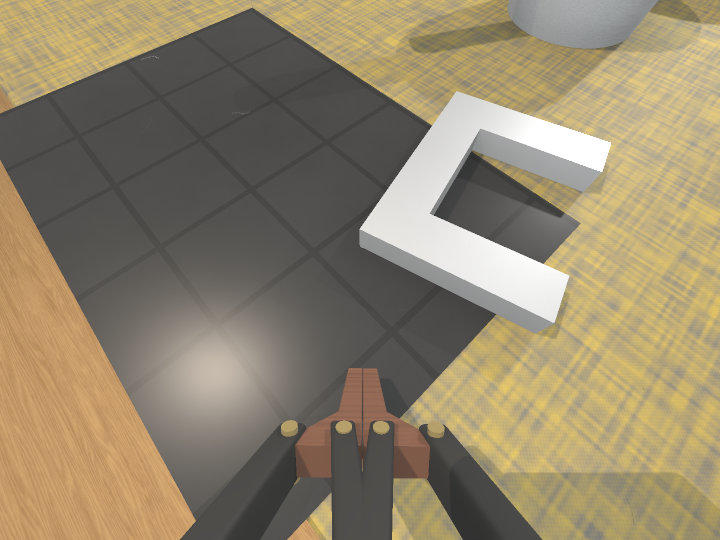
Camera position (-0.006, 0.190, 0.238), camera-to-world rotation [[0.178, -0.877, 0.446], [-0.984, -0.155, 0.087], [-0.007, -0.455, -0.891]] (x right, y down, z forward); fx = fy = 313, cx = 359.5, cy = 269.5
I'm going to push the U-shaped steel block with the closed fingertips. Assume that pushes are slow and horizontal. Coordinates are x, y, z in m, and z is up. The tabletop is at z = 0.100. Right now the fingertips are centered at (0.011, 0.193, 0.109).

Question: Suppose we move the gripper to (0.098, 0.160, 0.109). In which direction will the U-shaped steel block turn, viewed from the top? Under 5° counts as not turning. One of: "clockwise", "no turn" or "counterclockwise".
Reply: no turn

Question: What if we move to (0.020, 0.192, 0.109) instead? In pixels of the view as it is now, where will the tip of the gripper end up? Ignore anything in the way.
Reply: (369, 356)

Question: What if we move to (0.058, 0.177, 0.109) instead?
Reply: (415, 280)

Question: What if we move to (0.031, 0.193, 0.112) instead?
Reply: (370, 330)
